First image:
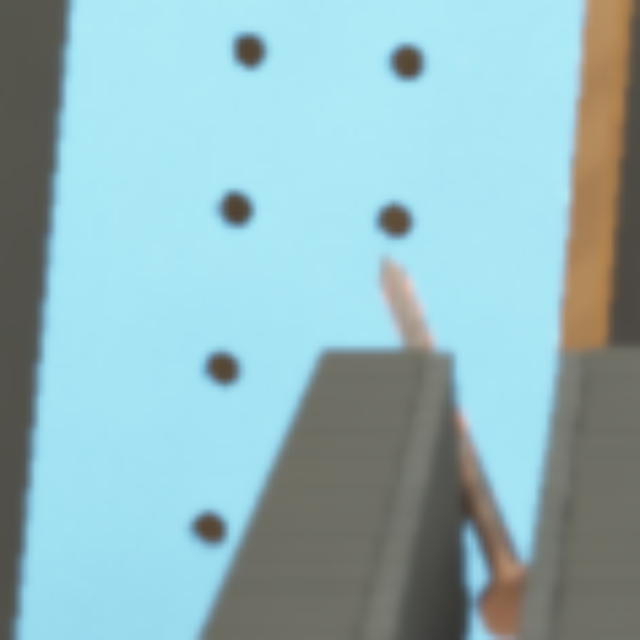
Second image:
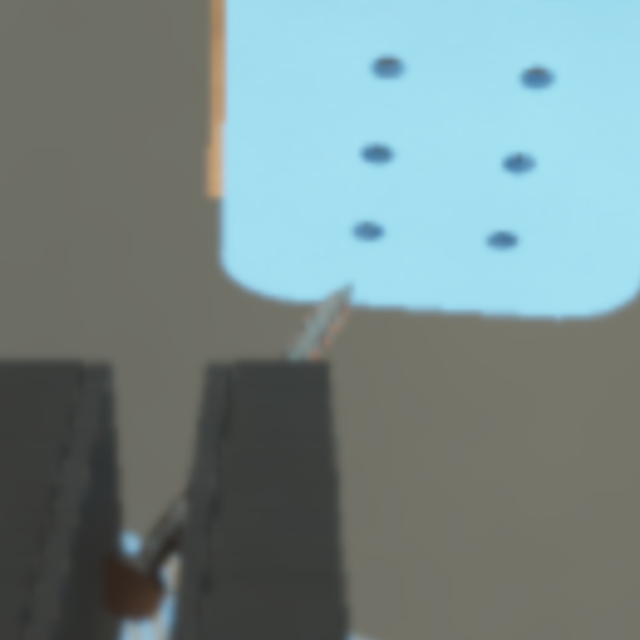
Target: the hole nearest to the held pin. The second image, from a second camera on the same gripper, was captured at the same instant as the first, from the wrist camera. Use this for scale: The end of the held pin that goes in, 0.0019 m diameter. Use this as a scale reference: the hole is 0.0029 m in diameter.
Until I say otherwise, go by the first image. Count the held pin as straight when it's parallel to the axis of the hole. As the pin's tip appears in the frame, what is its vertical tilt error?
Tip tilted up
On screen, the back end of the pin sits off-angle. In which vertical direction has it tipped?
Down
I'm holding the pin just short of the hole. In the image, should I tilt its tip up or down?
Down
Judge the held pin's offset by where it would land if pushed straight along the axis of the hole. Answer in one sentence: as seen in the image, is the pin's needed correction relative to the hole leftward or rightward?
Its needed correction is leftward.
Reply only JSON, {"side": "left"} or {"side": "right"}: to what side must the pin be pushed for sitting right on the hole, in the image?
{"side": "left"}
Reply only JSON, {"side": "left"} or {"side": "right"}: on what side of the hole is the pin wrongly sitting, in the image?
{"side": "right"}
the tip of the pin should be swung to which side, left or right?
right
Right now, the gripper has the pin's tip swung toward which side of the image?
Left
